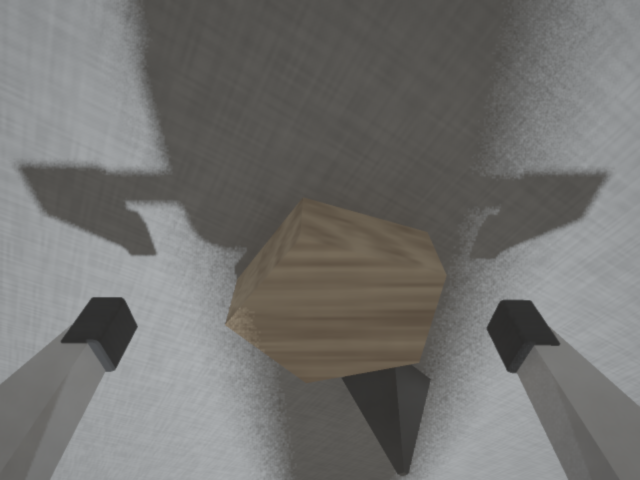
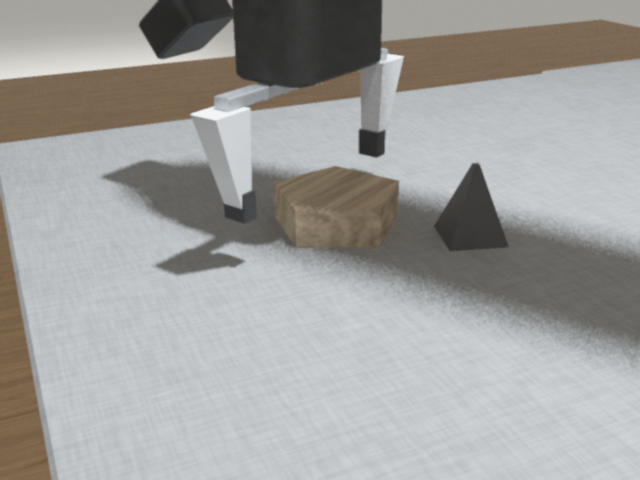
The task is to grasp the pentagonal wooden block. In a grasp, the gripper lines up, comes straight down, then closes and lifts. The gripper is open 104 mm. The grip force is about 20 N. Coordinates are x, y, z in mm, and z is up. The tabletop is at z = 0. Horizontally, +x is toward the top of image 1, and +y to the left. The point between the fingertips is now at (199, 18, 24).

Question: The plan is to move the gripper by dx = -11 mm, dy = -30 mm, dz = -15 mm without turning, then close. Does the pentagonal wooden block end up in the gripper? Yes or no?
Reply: No

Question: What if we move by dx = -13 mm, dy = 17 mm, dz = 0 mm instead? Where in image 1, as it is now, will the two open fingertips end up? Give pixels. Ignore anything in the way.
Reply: (91, 341) and (423, 343)

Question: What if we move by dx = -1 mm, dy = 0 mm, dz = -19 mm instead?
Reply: (158, 269) and (467, 271)

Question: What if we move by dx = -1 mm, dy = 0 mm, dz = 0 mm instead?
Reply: (132, 314) and (489, 316)

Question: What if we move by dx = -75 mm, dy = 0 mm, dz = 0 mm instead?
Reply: (191, 431) and (436, 431)

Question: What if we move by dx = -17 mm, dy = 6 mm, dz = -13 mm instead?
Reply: (149, 314) and (445, 316)

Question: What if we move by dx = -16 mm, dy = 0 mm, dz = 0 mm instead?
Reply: (149, 345) and (476, 347)
